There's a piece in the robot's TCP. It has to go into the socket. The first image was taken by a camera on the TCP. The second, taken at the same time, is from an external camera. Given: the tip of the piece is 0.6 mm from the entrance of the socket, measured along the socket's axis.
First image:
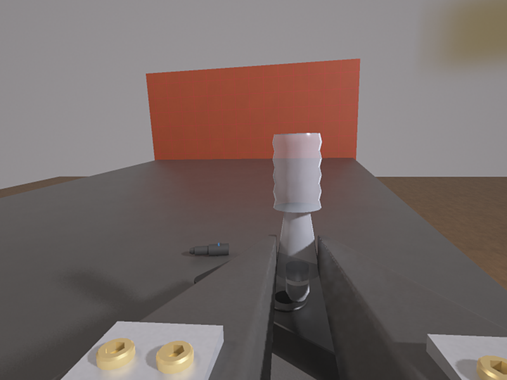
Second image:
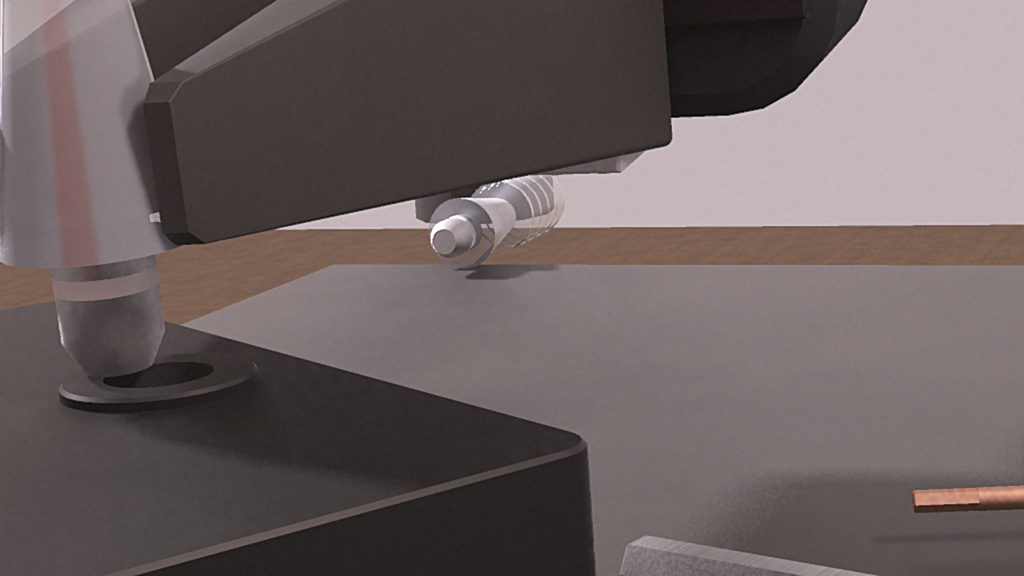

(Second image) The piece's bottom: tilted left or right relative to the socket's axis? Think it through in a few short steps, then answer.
Bottom at (118, 366)
30 mm back along its center line: (79, 99)
If it were straight, that would be at (88, 97)
The difference has a component of 8.8 px left
At about 9.48 px/mm, that's 8.8 / 9.48 = 0.9 mm
Its rear end leans asin(0.9 / 30) = 2° that way, so its bottom points right
Final answer: Right

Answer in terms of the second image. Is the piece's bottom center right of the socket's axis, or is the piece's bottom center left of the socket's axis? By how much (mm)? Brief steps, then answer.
Bottom at (118, 366), socket at (158, 374)
Gap along the axis ≈ 0.6 mm
Pushed straight in, it lands at (118, 371)
Its miss has a component of 39.4 px left
Scale that way ≈ 9.23 px/mm
Offset = 39.4 / 9.23 = 4.3 mm
Final answer: Left, 4.3 mm

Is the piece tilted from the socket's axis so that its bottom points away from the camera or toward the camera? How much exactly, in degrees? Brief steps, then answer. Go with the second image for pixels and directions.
If it were straight, the piece would be seen about 78° from end-on
It's seen about 75° from end-on
Its rear end leans 78 - 75 = 3° toward the camera, so its bottom points away from the camera
Final answer: Away, 3°

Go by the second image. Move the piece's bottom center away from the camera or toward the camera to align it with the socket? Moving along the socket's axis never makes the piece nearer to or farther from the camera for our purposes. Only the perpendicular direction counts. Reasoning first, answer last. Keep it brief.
The second image: bottom at (118, 366), socket at (158, 374)
The first image: bottom at (297, 297), socket at (286, 296)
Let g be the gap along the axis, d the offset away from the second image's camera, and s the offset to the right in the second image
s ≈ -4.3 mm
In the second image it looks 1.4 mm out along the axis: 0.98 g + 0.21 d = 1.4
In the first image it looks -0.2 mm out along the axis: 0.85 g - 0.46 d - 0.27 s = -0.2
Solving: g = 0.6 mm, d = 4.0 mm
Final answer: Toward
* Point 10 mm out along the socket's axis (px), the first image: (285, 279)
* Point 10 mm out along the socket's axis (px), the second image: (149, 285)
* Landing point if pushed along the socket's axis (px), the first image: (297, 298)
